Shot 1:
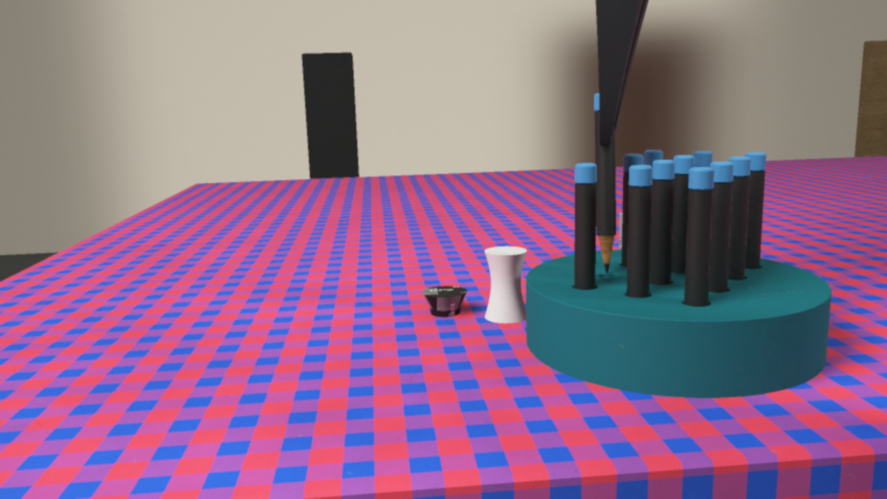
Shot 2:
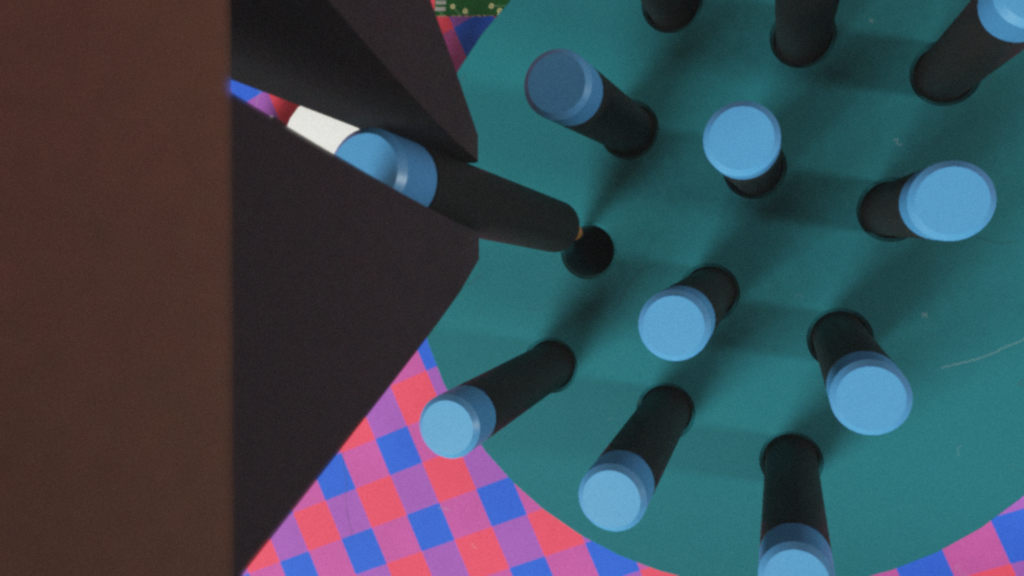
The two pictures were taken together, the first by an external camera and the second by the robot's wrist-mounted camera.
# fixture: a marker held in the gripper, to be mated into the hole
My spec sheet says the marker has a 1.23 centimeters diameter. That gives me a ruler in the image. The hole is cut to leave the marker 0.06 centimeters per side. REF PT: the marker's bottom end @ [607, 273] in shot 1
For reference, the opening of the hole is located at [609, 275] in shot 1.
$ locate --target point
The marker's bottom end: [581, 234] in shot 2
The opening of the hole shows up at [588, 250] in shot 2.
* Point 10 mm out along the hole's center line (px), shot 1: [609, 259]
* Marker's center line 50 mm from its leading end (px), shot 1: [605, 193]
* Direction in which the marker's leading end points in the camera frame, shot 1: [0.04, 0.99, 0.11]
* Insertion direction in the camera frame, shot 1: [0.03, 0.98, 0.20]
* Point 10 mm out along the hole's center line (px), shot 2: [579, 251]
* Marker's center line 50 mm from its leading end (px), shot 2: [517, 215]
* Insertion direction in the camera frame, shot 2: [0.31, -0.07, 0.95]
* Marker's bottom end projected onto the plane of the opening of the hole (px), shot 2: [581, 234]
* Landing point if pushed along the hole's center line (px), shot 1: [606, 273]
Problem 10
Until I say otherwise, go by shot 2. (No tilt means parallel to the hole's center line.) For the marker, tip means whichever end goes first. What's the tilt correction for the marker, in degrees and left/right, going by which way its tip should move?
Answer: 2° left
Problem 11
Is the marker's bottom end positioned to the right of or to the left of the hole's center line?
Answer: Left
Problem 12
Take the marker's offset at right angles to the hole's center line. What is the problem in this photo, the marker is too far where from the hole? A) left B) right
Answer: A
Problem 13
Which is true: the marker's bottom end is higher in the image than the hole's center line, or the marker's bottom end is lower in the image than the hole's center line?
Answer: Higher
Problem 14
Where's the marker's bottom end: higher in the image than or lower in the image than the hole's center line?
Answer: Higher
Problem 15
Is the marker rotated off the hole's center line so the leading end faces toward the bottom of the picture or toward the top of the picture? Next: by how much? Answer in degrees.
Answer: Down, 5 degrees
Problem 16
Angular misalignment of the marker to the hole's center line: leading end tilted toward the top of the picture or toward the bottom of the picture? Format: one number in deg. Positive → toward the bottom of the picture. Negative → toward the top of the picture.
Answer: 5
